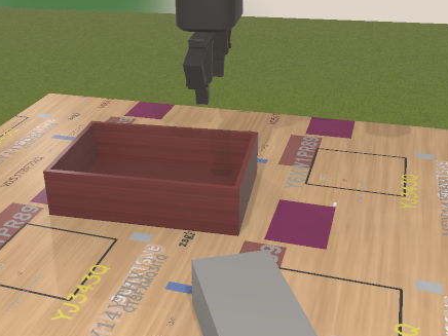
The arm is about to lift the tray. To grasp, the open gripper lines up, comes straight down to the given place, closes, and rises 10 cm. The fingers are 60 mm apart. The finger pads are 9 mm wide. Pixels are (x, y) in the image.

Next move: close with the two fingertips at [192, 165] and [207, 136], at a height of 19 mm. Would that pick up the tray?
Yes
